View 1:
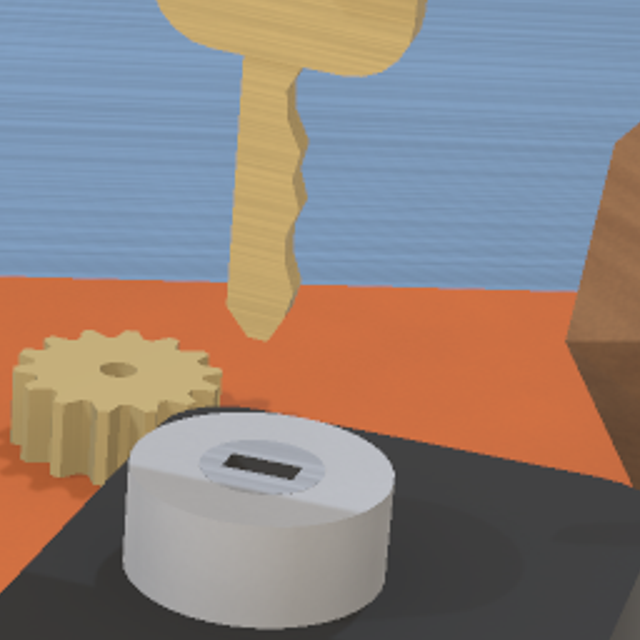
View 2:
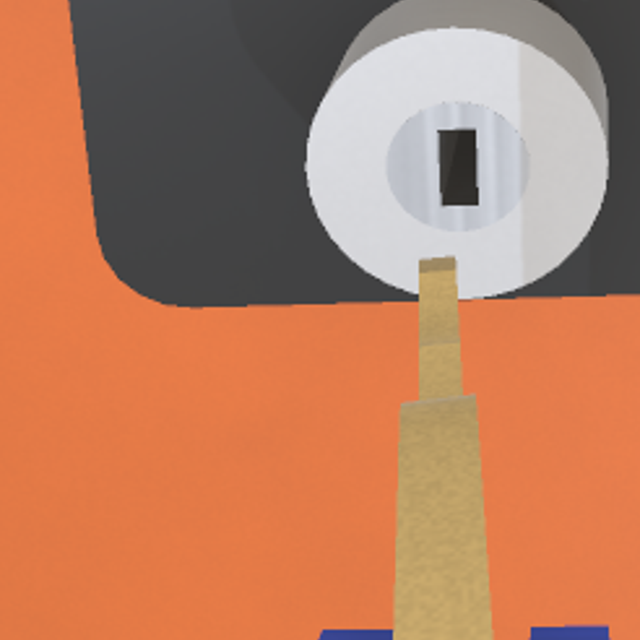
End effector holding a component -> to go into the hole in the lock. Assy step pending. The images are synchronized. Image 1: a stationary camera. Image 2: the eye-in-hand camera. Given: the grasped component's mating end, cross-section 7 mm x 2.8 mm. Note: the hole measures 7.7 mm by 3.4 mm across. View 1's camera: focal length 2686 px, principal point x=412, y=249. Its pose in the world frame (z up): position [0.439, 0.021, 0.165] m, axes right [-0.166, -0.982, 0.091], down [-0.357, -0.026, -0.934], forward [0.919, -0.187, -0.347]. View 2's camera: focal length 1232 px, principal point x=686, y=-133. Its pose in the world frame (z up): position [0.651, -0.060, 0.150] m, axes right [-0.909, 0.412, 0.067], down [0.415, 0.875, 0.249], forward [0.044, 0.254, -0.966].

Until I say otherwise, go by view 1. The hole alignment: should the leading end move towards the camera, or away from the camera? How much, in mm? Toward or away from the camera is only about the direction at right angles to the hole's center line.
Towards, 0.3 mm
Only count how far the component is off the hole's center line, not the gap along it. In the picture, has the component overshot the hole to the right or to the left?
It has overshot to the left.
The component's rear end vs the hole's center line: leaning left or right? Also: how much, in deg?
0°
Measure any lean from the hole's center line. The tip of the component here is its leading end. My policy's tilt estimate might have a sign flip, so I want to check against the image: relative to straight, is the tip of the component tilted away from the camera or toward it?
The tip is tilted away from the camera.
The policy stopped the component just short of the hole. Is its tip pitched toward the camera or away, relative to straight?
Its tip is pitched away from the camera.
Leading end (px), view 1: x=262, y=332
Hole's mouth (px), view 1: x=262, y=466
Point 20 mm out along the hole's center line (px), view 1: x=276, y=285
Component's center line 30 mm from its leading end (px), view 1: x=282, y=63
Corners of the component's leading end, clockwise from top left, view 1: x=256, y=324, x=276, y=328, x=267, y=341, x=247, y=337
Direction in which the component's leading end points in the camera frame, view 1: [-0.09, 0.87, 0.48]
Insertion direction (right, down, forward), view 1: [-0.09, 0.93, 0.35]
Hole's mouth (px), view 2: x=458, y=167
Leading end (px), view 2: x=438, y=269
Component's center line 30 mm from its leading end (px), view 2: x=444, y=544
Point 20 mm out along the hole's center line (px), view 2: x=428, y=295
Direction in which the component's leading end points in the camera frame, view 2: [-0.21, -0.21, 0.96]
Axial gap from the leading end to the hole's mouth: 14.7 mm
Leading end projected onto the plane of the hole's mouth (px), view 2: x=458, y=179
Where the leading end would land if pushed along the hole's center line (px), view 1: x=251, y=464
